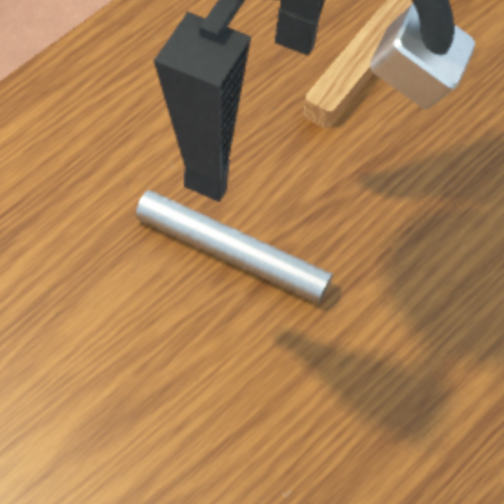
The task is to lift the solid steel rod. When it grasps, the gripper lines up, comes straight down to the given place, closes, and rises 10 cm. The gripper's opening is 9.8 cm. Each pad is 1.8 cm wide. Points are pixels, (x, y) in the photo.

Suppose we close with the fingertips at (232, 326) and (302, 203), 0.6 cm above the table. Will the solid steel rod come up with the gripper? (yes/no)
yes
